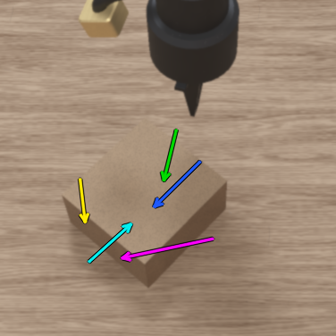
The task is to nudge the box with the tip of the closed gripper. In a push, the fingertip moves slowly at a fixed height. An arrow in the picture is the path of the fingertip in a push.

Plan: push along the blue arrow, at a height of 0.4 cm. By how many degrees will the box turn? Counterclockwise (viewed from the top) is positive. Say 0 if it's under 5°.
0
